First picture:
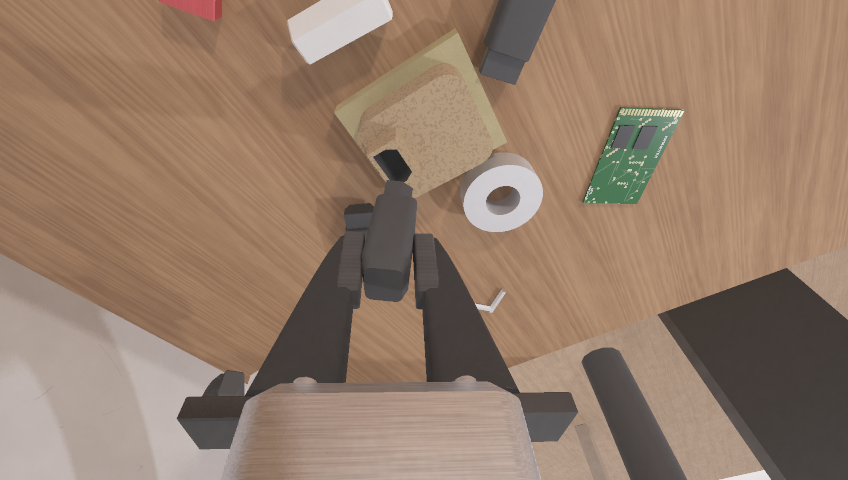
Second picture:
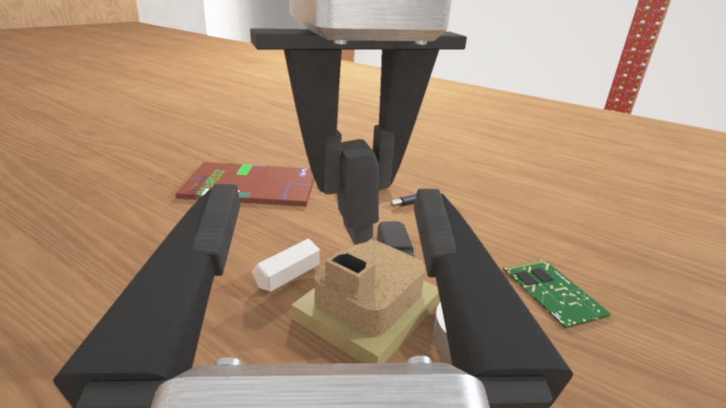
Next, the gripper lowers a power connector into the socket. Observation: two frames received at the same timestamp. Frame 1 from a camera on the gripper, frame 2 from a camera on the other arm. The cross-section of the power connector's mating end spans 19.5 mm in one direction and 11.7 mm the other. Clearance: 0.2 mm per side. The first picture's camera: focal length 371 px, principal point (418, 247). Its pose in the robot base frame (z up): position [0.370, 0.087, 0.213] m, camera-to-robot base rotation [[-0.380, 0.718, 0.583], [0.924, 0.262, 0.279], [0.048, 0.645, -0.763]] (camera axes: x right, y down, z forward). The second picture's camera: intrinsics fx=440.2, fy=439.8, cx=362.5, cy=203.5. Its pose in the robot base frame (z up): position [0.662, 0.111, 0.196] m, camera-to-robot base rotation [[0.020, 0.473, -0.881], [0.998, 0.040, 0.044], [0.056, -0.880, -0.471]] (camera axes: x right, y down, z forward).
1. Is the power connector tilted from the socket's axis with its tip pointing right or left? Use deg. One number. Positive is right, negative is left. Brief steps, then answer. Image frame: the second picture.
Tip at (358, 232)
50 mm back along its center line: (355, 151)
If it were straight, that would be at (364, 146)
The difference has a component of 8.1 px left
At about 2.04 px/mm, that's 8.1 / 2.04 = 4.0 mm
Its tail end leans asin(4.0 / 50) = 5° that way, so its tip points right
Final answer: 5

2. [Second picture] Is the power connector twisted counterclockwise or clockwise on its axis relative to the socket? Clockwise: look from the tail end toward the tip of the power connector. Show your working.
Across its tip, its midline runs from (348, 234) to (368, 229)
Matched to the socket, that would run from (352, 237) to (365, 226)
So it's rolled about 34° clockwise
Final answer: Clockwise

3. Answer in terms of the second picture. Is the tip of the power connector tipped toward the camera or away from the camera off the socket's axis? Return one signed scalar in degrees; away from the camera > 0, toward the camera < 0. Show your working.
If it were straight, the power connector would be seen about 58° from end-on
It's seen about 52° from end-on
Its tail end leans 58 - 52 = 6° toward the camera, so its tip points away from the camera
Final answer: 6

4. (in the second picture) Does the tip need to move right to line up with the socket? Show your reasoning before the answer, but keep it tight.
Tip at (358, 232), socket at (350, 262)
Gap along the axis ≈ 22.5 mm
Pushed straight in, it lands at (356, 265)
Its miss has a component of 6.4 px right
Scale that way ≈ 1.74 px/mm
Offset = 6.4 / 1.74 = 3.7 mm
Final answer: No

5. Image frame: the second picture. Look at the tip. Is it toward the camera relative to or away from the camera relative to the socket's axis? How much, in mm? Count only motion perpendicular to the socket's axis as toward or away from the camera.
Toward, 3.0 mm
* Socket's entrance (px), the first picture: (394, 166)
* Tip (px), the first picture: (399, 198)
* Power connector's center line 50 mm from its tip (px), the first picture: (384, 282)
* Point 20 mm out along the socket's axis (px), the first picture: (394, 187)
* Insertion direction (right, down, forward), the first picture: [-0.05, -0.64, 0.76]
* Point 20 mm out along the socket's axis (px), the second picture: (352, 232)
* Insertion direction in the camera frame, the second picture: [-0.06, 0.88, 0.47]
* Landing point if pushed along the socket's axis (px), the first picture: (399, 174)

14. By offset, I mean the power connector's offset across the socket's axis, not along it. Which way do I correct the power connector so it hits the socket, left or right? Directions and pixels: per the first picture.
left

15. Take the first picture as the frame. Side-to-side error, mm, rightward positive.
2.3 mm
